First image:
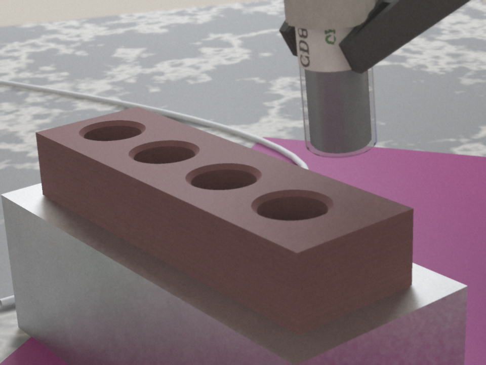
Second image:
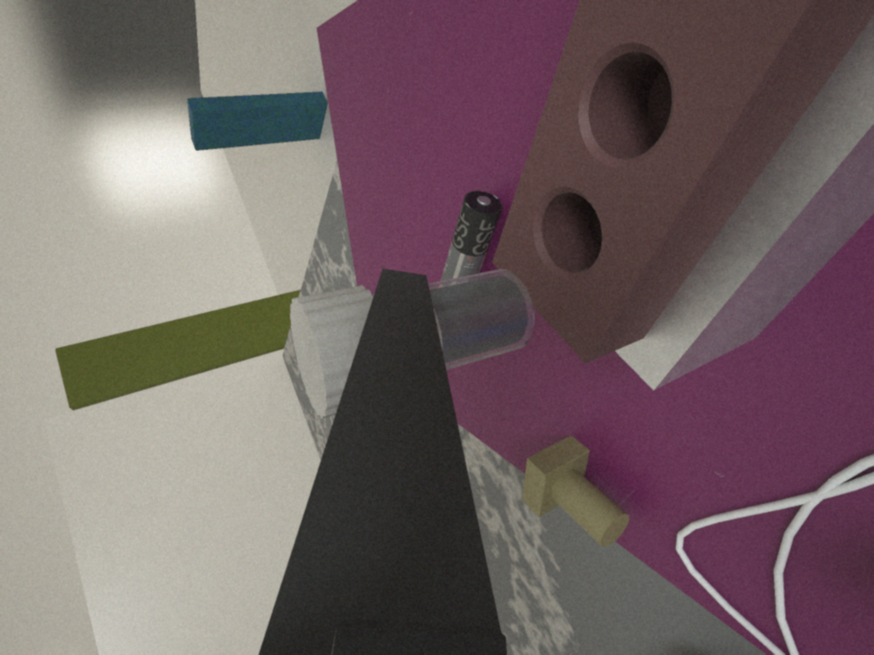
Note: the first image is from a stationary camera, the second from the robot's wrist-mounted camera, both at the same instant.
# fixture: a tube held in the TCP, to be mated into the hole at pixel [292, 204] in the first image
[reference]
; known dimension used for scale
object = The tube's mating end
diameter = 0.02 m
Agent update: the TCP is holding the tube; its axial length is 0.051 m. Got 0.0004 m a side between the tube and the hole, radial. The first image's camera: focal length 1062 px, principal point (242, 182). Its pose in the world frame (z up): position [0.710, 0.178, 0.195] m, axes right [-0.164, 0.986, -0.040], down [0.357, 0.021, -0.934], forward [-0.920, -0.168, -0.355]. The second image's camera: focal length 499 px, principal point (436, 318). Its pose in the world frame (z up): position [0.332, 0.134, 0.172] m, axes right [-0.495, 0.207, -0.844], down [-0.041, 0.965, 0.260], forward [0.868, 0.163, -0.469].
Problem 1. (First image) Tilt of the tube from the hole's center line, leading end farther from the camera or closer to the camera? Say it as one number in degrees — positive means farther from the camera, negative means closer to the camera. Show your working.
Leading end at (341, 145)
30 mm back along its center line: (334, 41)
If it were straight, that would be at (340, 39)
The difference has a component of 1.3 px closer to the camera
At about 0.87 px/mm, that's 1.3 / 0.87 = 1.5 mm
Its rear end leans asin(1.5 / 30) = 3° that way, so its leading end points farther from the camera
So: 3
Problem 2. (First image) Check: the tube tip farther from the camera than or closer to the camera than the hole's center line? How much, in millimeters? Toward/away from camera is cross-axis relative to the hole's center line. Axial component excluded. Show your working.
The first image: leading end at (341, 145), hole at (292, 204)
The second image: leading end at (510, 308), hole at (565, 234)
Let g be the gap along the axis, d the offset away from the first image's camera, and s the offset to the right in the first image
s ≈ 14.2 mm
In the first image it looks 16.0 mm out along the axis: 0.93 g + 0.38 d - 0.01 s = 16.0
In the second image it looks 16.3 mm out along the axis: 0.72 g - 0.7 d - 0.02 s = 16.3
Solving: g = 19.0 mm, d = -4.1 mm
So: closer, 4.1 mm
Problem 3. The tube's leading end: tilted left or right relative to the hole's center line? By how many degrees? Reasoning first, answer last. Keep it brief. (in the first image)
Leading end at (341, 145)
30 mm back along its center line: (334, 41)
If it were straight, that would be at (340, 39)
The difference has a component of 6.4 px left
At about 3.75 px/mm, that's 6.4 / 3.75 = 1.7 mm
Its rear end leans asin(1.7 / 30) = 3° that way, so its leading end points right
So: right, 3°
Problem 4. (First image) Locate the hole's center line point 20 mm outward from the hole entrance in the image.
(290, 138)
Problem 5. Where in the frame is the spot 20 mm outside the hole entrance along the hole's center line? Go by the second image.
(504, 250)
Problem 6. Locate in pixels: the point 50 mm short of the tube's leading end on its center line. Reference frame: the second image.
(310, 357)
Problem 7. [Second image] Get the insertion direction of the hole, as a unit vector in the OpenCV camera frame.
[0.84, -0.26, 0.47]
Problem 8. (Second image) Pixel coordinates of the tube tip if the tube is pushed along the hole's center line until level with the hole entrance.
(567, 290)
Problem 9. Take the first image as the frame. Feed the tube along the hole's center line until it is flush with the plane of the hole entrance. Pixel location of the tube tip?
(341, 209)
